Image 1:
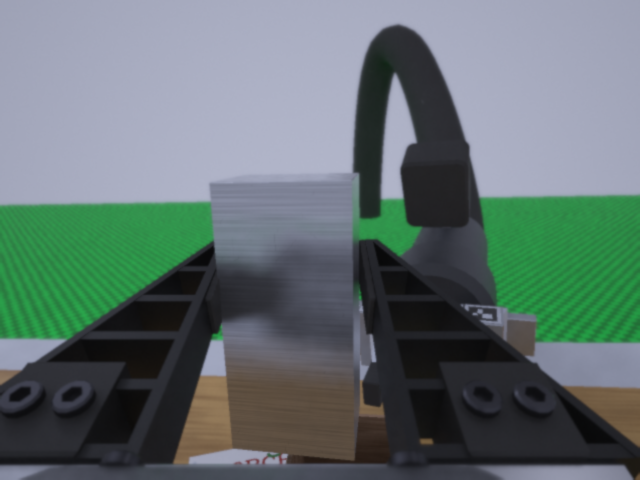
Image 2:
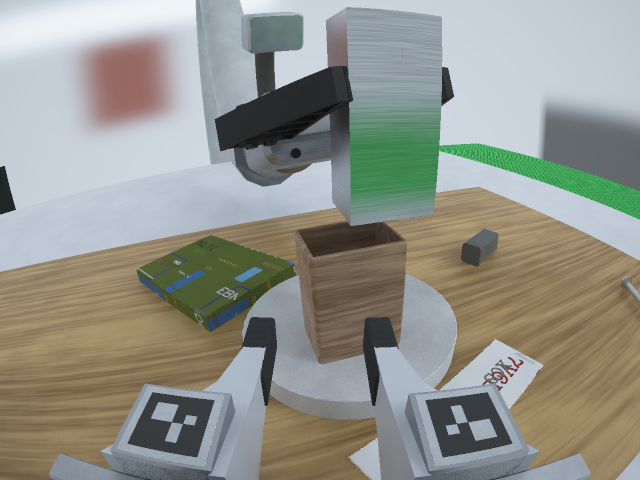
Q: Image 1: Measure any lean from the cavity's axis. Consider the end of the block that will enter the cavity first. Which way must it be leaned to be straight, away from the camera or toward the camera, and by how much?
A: Away from the camera, 4°
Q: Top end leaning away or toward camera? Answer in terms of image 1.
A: away
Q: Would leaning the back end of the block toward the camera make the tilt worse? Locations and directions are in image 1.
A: No
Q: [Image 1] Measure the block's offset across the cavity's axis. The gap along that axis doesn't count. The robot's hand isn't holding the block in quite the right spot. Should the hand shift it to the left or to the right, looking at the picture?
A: It should shift it to the right.
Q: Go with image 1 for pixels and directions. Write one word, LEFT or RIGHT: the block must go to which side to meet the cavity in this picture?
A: RIGHT
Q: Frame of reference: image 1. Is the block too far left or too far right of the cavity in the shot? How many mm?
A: Left, 14 mm
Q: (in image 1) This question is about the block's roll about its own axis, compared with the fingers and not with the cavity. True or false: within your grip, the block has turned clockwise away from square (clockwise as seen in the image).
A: True
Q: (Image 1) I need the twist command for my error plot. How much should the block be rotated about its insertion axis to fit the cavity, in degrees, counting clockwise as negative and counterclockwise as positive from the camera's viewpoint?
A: 2°
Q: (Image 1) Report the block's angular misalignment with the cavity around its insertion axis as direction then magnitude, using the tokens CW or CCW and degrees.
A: CW 2
